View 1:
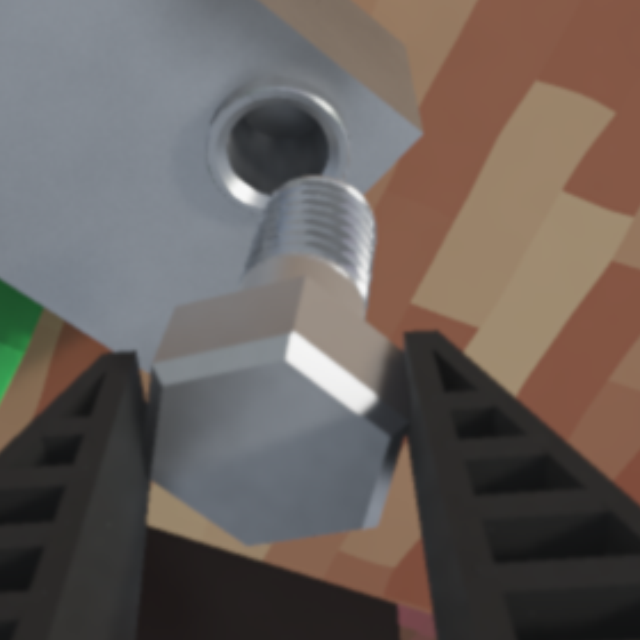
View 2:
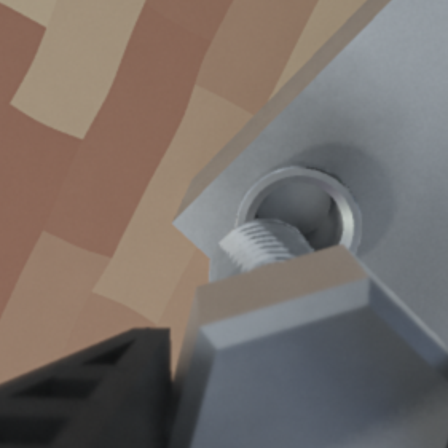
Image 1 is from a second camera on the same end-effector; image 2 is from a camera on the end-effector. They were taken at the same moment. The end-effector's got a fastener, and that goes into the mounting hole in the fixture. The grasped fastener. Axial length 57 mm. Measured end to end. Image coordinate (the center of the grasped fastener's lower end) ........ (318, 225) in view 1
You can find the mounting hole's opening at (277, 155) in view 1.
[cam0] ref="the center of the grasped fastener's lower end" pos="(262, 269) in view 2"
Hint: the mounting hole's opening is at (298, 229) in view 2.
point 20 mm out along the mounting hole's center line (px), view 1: (272, 204)
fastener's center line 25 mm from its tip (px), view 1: (299, 308)
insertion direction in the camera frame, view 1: [0.04, -0.51, 0.86]
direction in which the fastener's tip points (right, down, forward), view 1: [0.15, -0.52, 0.84]
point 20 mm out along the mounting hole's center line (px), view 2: (304, 256)
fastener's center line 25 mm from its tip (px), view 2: (281, 322)
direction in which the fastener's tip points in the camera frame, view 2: [-0.13, -0.30, 0.95]
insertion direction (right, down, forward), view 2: [-0.03, -0.30, 0.95]
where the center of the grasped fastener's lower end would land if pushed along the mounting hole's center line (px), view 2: (261, 229)
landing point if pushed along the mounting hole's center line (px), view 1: (319, 153)
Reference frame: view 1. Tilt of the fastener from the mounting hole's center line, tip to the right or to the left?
right
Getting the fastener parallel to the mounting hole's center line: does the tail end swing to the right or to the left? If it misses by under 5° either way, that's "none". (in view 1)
right
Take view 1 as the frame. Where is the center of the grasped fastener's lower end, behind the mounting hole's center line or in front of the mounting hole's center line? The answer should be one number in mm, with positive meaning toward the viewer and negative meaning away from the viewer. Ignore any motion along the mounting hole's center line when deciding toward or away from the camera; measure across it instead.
1.0
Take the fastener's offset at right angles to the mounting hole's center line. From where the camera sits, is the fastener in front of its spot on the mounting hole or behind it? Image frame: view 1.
in front
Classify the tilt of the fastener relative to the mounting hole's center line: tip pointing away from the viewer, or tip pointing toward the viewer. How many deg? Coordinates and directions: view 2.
1° toward
